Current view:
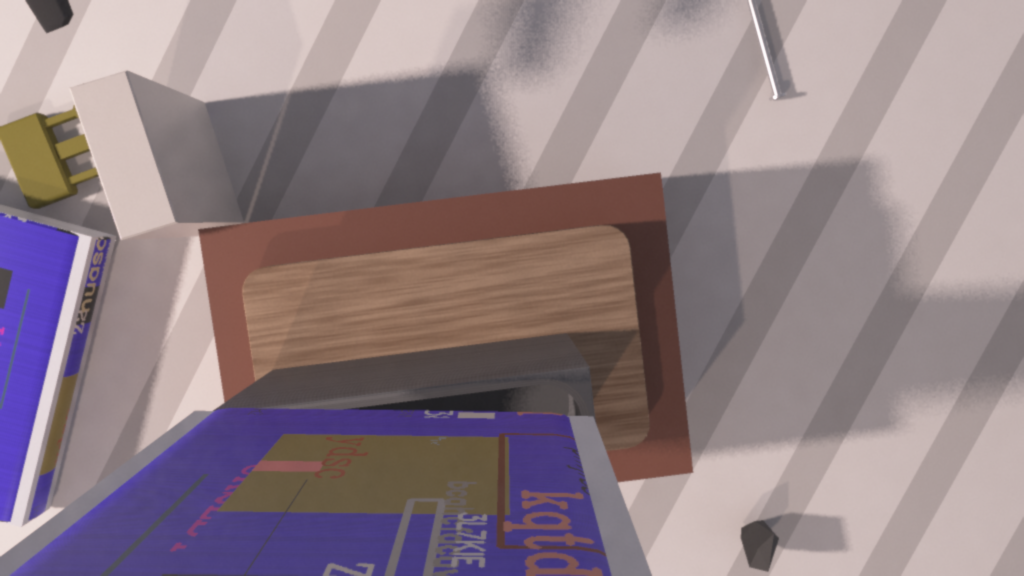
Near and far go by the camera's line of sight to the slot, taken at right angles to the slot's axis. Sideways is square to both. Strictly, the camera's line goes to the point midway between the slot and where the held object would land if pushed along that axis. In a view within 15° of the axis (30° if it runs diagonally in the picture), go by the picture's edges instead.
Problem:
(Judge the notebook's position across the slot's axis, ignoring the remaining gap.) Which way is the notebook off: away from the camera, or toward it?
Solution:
toward

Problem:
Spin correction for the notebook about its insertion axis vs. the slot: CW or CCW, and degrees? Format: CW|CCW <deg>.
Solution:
CCW 8

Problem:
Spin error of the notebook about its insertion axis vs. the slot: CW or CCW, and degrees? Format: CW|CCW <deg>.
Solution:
CW 8

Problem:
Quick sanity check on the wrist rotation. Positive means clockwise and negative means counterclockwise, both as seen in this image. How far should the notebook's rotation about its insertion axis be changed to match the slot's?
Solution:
-8°

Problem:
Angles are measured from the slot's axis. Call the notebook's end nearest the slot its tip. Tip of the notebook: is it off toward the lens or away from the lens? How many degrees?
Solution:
Toward the lens, 3°

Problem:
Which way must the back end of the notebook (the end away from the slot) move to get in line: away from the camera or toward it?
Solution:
Toward it

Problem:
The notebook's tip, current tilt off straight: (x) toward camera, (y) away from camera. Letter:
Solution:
x

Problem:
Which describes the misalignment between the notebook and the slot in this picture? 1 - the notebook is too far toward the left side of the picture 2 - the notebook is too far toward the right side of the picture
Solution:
1

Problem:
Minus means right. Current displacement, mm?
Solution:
2 mm

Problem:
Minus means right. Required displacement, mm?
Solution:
-2 mm
